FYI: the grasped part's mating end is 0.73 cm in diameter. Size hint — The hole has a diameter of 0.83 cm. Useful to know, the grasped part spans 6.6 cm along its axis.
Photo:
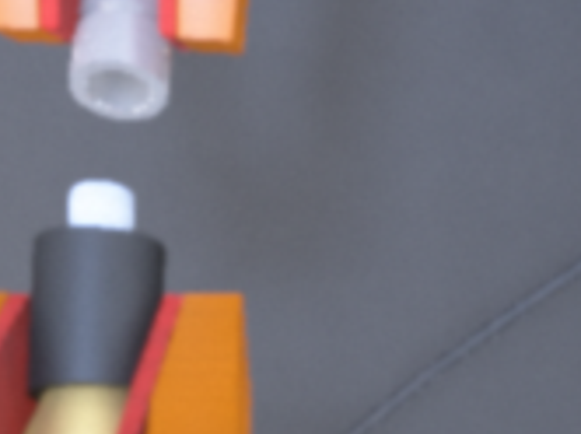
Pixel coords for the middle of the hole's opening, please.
[118, 90]
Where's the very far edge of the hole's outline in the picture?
[116, 109]
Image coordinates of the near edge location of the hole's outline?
[120, 71]
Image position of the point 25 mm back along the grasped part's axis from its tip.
[95, 394]
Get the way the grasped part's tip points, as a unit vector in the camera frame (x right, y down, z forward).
[-0.02, -0.98, 0.20]
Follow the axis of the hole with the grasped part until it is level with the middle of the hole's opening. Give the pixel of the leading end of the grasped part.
[115, 81]
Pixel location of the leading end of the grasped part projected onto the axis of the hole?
[105, 202]
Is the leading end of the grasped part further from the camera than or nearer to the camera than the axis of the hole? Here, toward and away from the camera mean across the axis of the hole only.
nearer
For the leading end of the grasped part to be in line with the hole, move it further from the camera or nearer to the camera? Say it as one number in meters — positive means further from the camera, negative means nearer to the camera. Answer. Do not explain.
0.002
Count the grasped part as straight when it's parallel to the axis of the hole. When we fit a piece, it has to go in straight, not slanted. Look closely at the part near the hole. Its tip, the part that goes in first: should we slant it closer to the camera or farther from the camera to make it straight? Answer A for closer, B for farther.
B
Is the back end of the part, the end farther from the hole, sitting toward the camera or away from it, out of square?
Away from it
